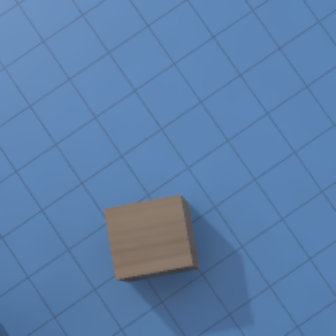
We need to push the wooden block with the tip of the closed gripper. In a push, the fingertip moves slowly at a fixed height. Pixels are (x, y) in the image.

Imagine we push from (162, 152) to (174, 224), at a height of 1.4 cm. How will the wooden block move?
It slides, and turns clockwise by about 25° (seen from above).
